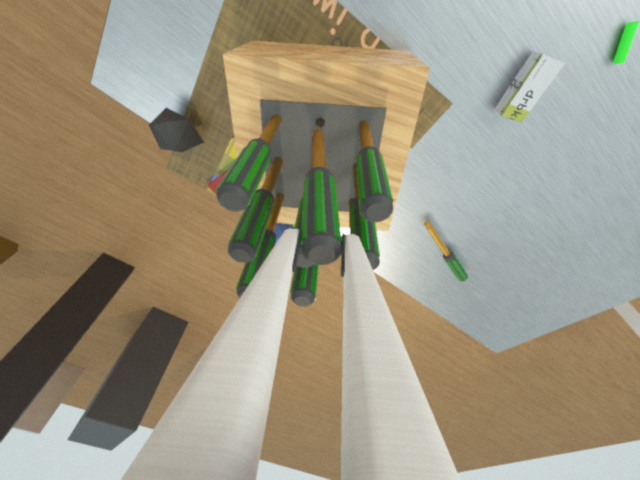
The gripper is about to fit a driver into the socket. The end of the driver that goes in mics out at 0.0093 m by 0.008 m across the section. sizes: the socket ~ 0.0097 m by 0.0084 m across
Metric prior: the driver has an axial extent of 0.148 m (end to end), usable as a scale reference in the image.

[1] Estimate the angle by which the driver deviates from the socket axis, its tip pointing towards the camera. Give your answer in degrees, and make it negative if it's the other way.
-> -1
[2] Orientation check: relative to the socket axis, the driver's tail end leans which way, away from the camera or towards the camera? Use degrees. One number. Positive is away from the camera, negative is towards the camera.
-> -1
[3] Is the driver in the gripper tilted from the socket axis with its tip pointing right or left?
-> left
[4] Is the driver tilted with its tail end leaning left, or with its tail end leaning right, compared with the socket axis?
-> right
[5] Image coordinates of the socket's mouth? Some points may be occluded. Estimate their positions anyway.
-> (320, 122)
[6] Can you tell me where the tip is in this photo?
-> (317, 133)
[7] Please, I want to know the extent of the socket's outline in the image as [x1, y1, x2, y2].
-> [315, 117, 324, 127]
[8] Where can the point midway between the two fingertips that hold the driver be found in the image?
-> (321, 234)
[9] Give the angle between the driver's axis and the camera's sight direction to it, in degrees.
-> 19
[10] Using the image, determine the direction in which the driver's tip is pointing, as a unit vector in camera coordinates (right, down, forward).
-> [-0.02, -0.63, 0.78]
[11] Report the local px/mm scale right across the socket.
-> 1.1
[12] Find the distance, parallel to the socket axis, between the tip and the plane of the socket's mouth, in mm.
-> Unclear at this size: about 2 to 31 mm. A closer look would settle it.
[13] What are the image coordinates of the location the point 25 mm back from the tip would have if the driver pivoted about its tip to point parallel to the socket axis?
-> (315, 145)
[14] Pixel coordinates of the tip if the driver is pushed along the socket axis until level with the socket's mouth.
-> (320, 122)
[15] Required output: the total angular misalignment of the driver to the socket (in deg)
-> 5
